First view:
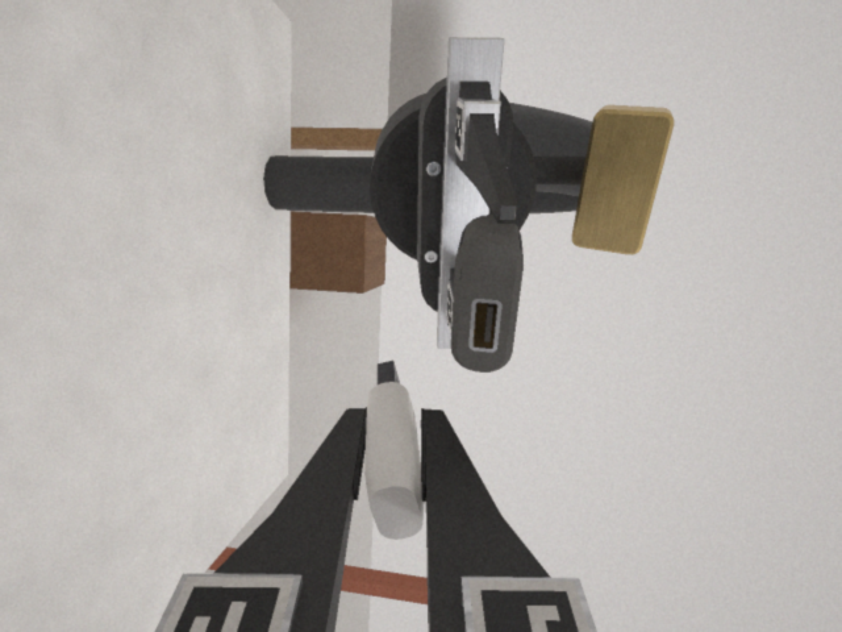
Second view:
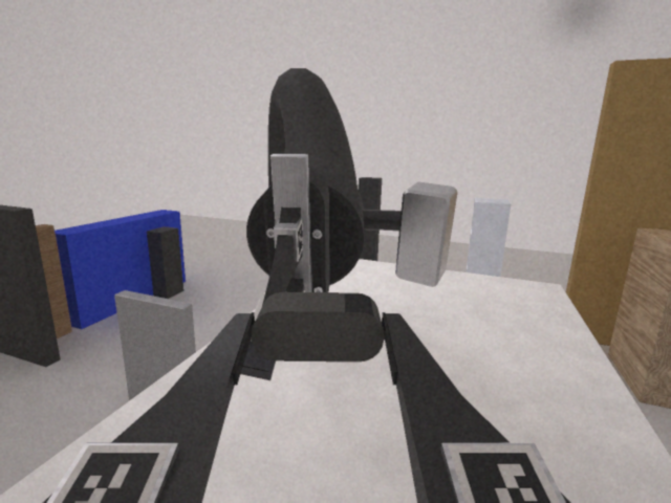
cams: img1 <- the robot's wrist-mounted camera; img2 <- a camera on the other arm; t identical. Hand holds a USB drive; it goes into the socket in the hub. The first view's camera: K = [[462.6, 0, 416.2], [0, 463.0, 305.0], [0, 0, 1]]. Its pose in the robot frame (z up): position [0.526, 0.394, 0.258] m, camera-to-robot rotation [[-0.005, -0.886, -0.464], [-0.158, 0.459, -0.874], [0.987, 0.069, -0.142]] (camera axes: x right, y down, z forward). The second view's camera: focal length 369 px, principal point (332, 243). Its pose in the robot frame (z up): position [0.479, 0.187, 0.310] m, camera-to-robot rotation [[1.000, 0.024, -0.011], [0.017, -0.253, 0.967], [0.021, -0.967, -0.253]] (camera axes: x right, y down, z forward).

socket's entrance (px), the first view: (484, 326)
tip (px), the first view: (390, 380)
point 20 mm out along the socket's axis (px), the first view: (481, 375)
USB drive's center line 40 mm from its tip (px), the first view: (395, 500)
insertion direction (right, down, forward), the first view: [0.17, -0.46, 0.87]
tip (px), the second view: (254, 373)
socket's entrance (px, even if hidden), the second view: (308, 311)
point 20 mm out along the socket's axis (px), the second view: (312, 289)
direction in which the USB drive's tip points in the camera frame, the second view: [-0.07, 0.47, -0.88]
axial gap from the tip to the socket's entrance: 0.6 mm
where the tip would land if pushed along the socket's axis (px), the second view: (254, 374)
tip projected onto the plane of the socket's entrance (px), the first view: (391, 378)
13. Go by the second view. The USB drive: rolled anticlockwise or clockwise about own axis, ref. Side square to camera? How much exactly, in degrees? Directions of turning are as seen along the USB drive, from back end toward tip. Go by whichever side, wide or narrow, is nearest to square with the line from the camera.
clockwise, 5.6 degrees
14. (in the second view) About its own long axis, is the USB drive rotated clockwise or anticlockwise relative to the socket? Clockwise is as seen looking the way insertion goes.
anticlockwise
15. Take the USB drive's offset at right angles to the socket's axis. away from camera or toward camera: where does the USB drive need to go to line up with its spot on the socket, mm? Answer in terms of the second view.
toward camera, 27.7 mm
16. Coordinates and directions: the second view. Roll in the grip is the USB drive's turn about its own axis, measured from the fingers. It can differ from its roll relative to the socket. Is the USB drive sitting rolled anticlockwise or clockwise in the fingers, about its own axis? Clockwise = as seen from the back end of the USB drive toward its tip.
anticlockwise
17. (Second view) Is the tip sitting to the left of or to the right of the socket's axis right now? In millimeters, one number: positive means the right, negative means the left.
-11.3
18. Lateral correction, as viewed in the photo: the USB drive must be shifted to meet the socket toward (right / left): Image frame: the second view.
Right
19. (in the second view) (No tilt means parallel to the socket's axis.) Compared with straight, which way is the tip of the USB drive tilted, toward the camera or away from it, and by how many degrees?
Away from the camera, 14.1°
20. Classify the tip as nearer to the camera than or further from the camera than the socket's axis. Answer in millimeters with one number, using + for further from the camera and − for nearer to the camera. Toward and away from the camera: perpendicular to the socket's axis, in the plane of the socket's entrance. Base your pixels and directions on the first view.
22.3
